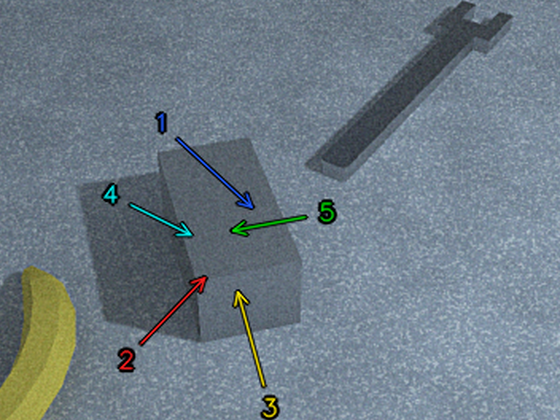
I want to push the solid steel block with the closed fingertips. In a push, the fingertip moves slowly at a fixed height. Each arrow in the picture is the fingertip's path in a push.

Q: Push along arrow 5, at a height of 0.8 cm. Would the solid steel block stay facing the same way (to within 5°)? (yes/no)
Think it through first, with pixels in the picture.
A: The push goes from (305, 217) to (232, 230).
In the picture, it goes mostly left.
The center of mass is at (226, 234). Projected to the push's height, it's at (227, 255).
The push's line passes above the center of mass.
Pushing left, above the center of mass, turns it counterclockwise.
Answer: no
